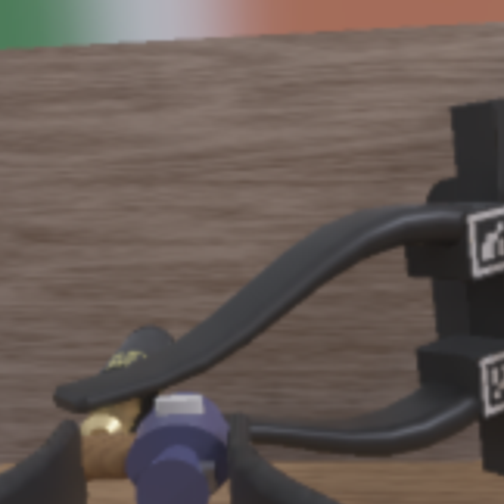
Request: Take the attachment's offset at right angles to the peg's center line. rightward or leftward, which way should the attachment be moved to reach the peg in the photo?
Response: leftward
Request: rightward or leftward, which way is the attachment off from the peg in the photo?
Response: rightward
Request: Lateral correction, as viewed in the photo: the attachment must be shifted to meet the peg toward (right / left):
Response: Left
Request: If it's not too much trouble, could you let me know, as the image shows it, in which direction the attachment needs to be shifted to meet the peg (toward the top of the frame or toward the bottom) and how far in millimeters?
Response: Toward the bottom of the frame, 2 mm
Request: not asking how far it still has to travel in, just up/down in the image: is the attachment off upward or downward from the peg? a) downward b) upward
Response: b
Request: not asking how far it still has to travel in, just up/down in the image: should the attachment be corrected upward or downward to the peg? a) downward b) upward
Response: a
